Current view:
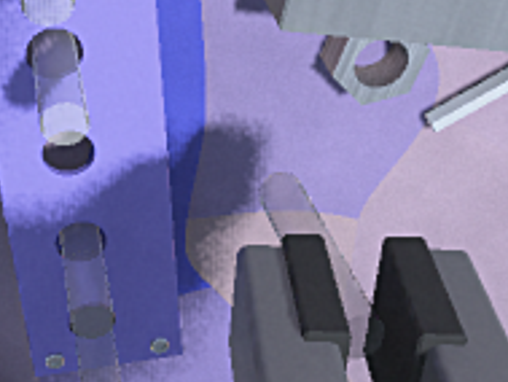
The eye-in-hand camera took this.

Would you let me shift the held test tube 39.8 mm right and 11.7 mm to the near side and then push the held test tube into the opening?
No. That move goes the wrong way. Swing the held test tube's back end 2.5° left and 4.6° to the far side, pivoting on its leading end. Shift the held test tube 39.8 mm left and 11.7 mm to the near side. Then slide it straight in.
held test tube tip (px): (279, 189)
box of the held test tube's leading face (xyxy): [259, 172, 298, 206]
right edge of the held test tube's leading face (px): (298, 183)
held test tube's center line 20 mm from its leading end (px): (308, 243)
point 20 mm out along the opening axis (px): (76, 210)
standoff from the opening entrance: 16.2 mm
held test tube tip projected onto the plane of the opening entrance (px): (260, 145)
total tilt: 5.2°
